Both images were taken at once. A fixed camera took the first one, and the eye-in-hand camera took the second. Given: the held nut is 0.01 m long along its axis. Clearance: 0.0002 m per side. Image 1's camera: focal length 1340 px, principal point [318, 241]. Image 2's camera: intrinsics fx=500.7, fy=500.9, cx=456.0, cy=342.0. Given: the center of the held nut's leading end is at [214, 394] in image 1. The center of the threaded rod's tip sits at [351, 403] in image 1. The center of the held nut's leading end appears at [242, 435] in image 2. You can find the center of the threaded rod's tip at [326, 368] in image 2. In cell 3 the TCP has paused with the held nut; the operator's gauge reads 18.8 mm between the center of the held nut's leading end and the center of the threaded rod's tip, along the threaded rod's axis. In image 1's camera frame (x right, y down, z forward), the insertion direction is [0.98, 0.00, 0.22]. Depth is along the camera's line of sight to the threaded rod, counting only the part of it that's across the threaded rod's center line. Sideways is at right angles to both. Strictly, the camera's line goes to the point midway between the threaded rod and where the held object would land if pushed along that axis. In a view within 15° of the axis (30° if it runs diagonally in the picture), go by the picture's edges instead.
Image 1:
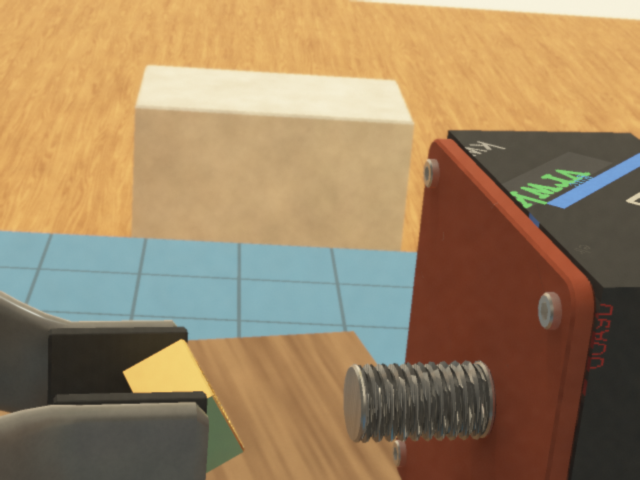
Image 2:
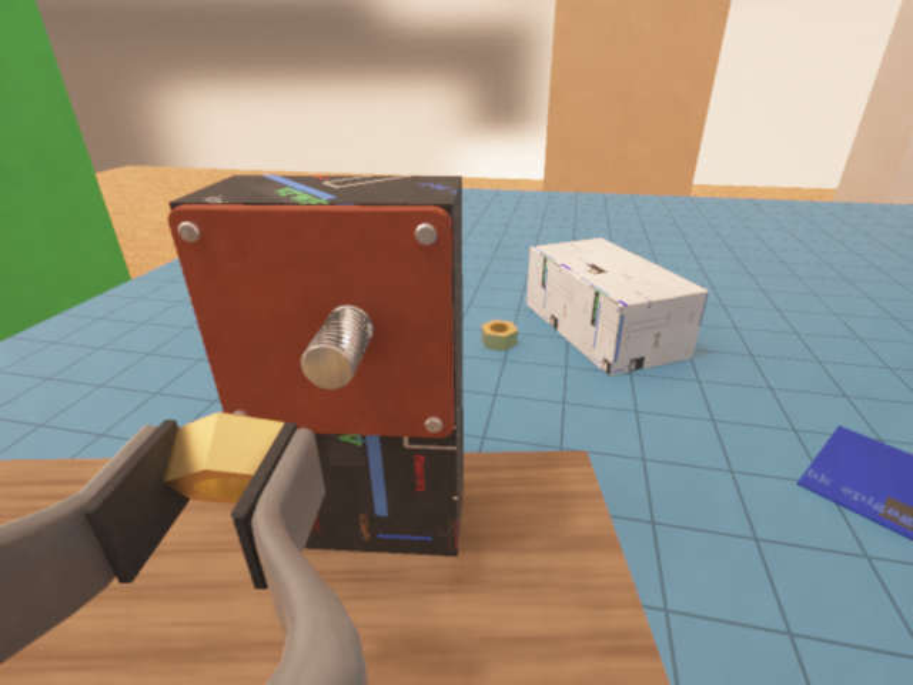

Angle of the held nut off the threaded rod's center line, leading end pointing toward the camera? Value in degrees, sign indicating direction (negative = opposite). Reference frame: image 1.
9
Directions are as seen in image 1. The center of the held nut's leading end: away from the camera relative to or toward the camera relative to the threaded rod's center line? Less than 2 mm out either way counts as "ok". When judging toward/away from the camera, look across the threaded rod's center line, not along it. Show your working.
Image 1: leading end at [214, 394], threaded rod at [351, 403]
Image 2: leading end at [242, 435], threaded rod at [326, 368]
Let g be the gap along the axis, d the offset away from image 1's camera, and s the offset downward in image 1
s ≈ -2.0 mm
In image 1 it looks 21.1 mm out along the axis: 0.97 g + 0.24 d = 21.1
In image 2 it looks 18.5 mm out along the axis: 0.6 g + 0.7 d + 0.4 s = 18.5
Solving: g = 18.9 mm, d = 11.3 mm
=> away
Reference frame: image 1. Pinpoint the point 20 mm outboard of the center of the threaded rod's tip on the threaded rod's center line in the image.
[218, 407]
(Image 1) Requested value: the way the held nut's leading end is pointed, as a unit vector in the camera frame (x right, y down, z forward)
[0.87, -0.48, 0.11]
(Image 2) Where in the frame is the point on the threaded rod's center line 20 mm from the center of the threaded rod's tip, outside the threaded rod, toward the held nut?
[294, 425]
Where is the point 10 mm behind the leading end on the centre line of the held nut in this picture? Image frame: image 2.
[232, 488]
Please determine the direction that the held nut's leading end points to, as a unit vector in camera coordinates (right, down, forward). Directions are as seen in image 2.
[-0.04, -0.84, 0.54]
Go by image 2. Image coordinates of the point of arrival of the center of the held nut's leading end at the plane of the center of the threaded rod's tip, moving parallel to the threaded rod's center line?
[280, 381]
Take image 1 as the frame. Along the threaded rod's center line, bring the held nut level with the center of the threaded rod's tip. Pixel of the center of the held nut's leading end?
[333, 391]
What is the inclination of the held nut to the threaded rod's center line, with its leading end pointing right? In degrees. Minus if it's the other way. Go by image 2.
-21
